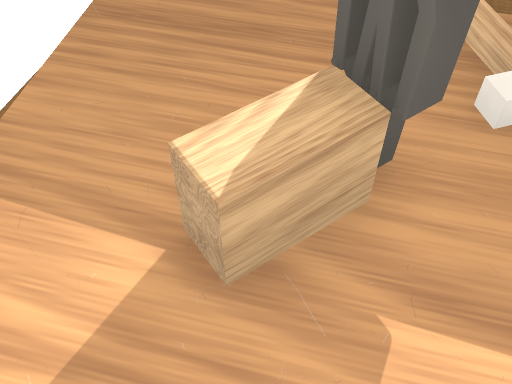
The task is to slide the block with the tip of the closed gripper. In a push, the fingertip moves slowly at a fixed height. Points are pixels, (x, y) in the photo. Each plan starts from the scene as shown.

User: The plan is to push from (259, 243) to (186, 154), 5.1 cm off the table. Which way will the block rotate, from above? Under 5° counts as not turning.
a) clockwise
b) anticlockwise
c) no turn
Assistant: a

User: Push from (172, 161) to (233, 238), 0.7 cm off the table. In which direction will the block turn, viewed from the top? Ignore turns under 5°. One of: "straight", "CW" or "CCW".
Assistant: CCW

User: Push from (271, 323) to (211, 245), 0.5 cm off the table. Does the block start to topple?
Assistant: No.

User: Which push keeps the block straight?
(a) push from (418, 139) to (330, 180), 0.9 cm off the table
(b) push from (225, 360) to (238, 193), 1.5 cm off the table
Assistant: (a)

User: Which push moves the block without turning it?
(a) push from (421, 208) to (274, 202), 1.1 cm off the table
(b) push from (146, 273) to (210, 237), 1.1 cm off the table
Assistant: (b)
